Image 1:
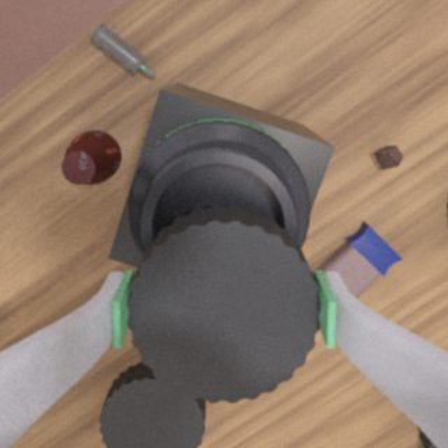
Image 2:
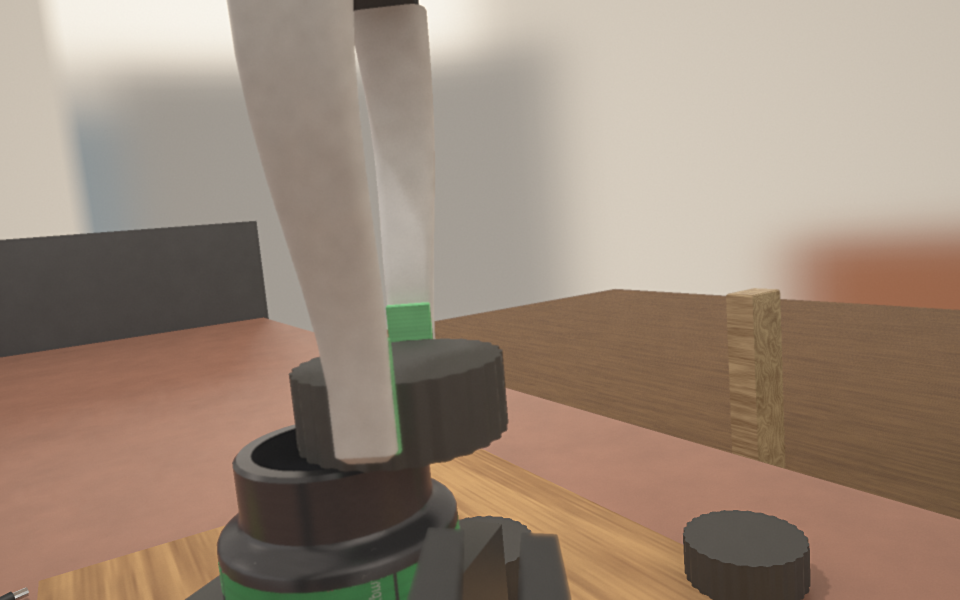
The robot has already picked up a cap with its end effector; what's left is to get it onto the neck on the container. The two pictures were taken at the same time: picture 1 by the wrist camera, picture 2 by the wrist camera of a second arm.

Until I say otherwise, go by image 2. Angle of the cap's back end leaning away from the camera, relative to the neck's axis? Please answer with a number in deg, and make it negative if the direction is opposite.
0
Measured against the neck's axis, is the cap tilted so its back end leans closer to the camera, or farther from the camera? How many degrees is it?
0°
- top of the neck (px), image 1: x=218, y=229
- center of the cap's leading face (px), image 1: x=224, y=290
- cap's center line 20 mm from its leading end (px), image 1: x=224, y=313
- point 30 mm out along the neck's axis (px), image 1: x=217, y=256
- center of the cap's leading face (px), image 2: x=405, y=431
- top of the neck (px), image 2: x=331, y=441
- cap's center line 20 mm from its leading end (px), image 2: x=397, y=363
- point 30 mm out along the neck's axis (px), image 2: x=319, y=338
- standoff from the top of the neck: 1.0 mm
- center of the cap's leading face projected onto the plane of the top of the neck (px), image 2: x=405, y=435
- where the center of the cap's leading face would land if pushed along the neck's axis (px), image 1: x=224, y=289
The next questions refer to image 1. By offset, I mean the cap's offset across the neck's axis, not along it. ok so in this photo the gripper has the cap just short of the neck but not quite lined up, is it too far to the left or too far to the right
too far to the right
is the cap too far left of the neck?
no
